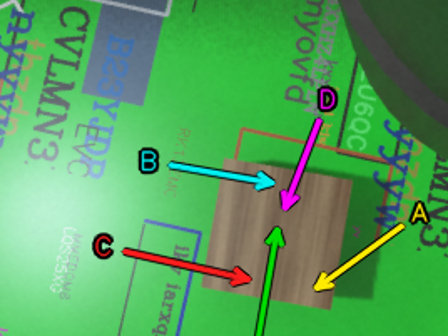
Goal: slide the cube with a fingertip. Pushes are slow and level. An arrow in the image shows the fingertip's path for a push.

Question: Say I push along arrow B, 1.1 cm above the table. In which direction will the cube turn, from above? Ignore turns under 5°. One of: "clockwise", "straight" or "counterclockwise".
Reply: clockwise
